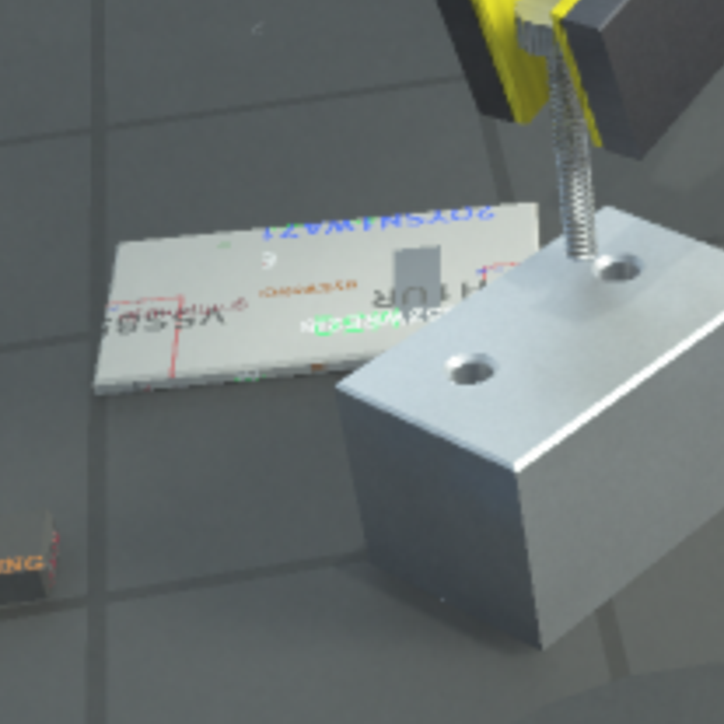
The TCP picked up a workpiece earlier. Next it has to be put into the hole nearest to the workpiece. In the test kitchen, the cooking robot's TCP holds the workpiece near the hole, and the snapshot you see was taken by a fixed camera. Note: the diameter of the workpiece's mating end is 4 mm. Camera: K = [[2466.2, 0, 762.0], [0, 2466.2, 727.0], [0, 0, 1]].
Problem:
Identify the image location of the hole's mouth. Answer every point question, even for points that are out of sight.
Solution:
(618, 267)
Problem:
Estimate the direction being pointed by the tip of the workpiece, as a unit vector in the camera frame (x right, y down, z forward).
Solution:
[0.04, 0.74, 0.67]
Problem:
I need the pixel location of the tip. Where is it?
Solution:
(582, 254)
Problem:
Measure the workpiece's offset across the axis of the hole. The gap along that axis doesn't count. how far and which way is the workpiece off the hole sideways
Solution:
4.1 mm left
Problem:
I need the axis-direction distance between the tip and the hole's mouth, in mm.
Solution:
1.8
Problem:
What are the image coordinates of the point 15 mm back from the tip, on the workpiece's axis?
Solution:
(570, 139)
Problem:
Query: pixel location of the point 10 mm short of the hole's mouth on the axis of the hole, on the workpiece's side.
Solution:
(610, 193)
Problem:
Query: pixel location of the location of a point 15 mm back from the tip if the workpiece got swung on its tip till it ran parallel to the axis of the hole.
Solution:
(568, 140)
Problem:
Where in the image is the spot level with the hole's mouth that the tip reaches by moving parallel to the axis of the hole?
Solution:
(583, 267)
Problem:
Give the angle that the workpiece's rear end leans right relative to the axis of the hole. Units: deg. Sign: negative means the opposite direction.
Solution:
+1
